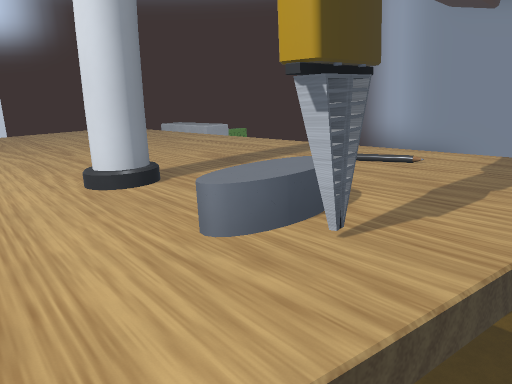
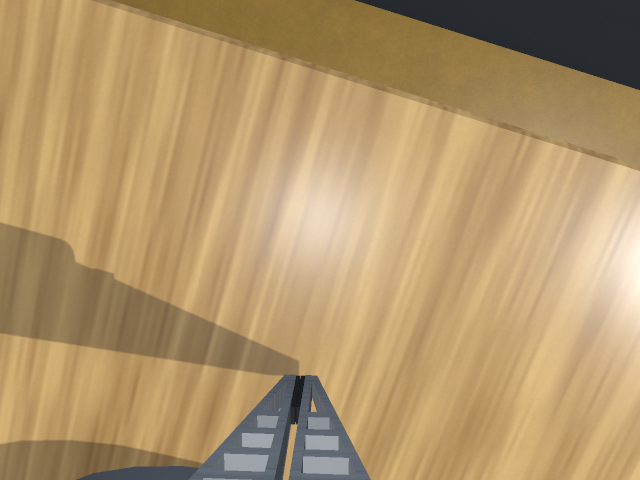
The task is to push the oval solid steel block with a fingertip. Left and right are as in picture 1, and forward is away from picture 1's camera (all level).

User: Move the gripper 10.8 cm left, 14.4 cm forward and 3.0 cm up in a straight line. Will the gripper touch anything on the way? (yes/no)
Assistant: yes
